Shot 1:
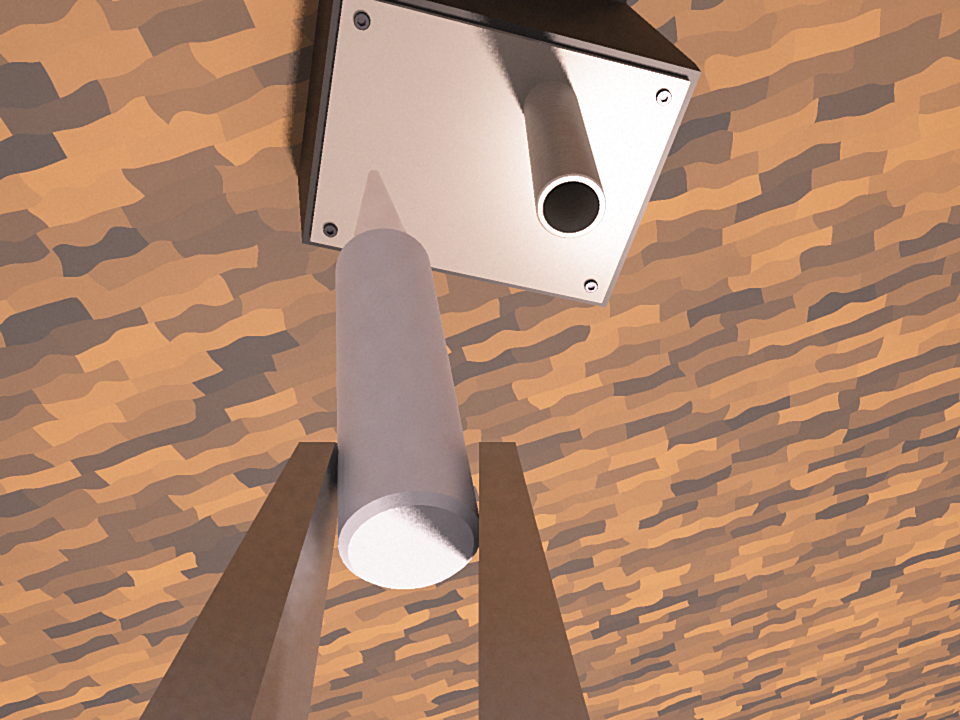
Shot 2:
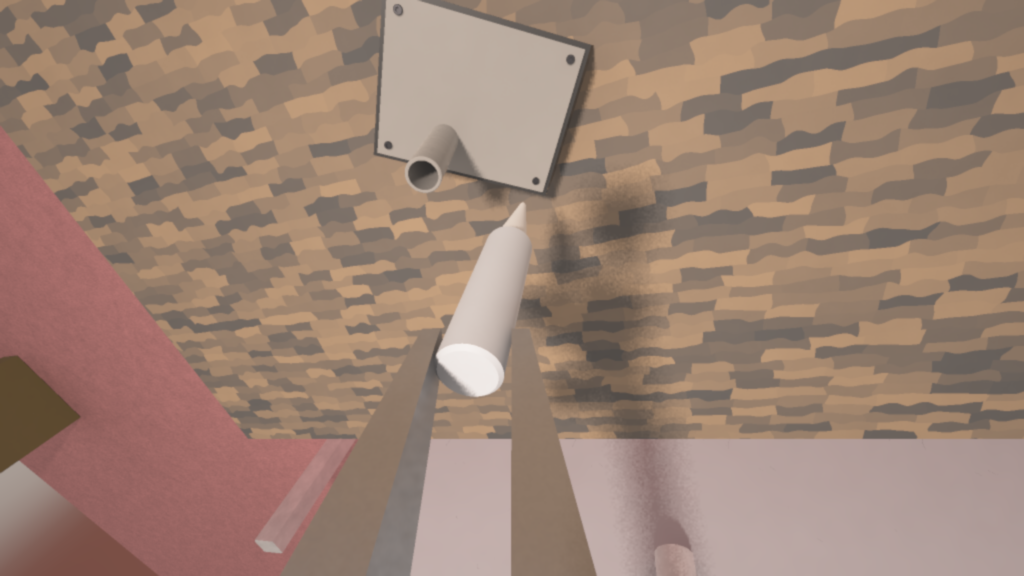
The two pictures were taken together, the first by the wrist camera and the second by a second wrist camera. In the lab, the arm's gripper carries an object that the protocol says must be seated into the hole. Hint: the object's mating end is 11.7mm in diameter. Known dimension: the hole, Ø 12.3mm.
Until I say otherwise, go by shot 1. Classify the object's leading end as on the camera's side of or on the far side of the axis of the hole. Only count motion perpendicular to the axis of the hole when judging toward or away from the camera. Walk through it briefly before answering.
Shot 1: tip at (373, 175), hole at (571, 207)
Shot 2: tip at (522, 205), hole at (423, 175)
Let g be the gap along the axis, d the offset away from shot 1's camera, and s the offset to the right in shot 1
s ≈ -40.5 mm
In shot 1 it looks -14.7 mm out along the axis: 0.45 g + 0.86 d + 0.23 s = -14.7
In shot 2 it looks -11.2 mm out along the axis: 0.37 g - 0.77 d + 0.52 s = -11.2
Solving: g = 6.5 mm, d = -9.7 mm
Final answer: Camera's side
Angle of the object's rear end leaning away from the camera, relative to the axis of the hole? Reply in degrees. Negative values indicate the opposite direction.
0
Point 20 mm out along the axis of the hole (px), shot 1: (580, 254)
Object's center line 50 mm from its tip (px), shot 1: (388, 314)
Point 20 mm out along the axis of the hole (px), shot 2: (413, 193)
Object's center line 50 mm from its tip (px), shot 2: (502, 267)
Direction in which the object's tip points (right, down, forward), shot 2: [0.15, -0.55, 0.82]
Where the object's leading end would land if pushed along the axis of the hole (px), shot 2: (522, 199)
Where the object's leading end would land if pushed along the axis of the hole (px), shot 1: (377, 162)
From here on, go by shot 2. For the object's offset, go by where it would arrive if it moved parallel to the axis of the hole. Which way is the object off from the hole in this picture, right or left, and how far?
Right, 41.6 mm
